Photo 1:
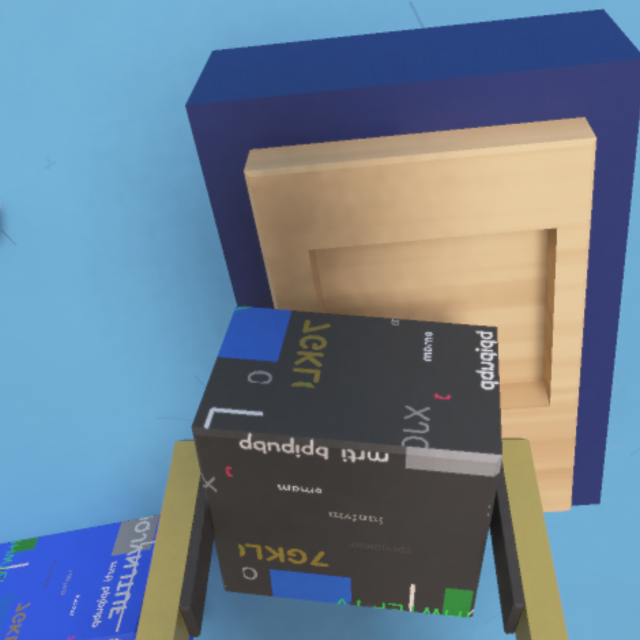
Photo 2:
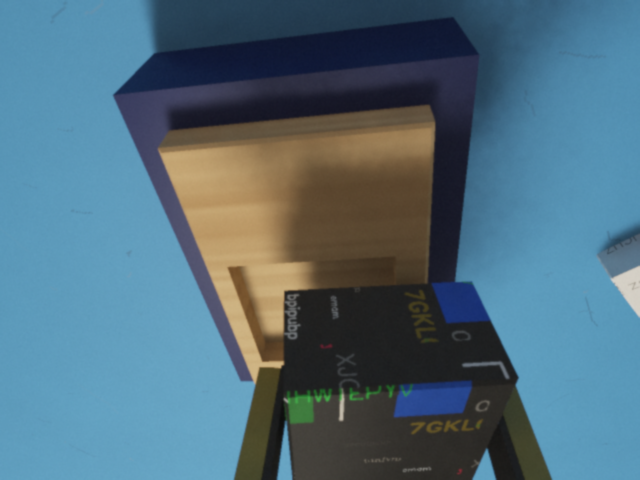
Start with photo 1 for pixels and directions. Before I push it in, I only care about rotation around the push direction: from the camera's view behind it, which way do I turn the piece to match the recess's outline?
Counterclockwise
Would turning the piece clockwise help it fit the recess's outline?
No.
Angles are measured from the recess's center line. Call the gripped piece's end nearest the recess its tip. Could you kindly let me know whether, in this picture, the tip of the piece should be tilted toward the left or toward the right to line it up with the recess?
The tip should be tilted toward the left.
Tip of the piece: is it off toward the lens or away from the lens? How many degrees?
Toward the lens, 3°
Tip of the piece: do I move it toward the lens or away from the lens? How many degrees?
Away from the lens, 3°
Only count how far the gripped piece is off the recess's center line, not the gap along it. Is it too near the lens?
No
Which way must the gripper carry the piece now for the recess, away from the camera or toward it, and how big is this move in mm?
Toward the camera, 3.8 mm.
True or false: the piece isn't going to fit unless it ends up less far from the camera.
True
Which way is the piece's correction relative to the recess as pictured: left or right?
Right
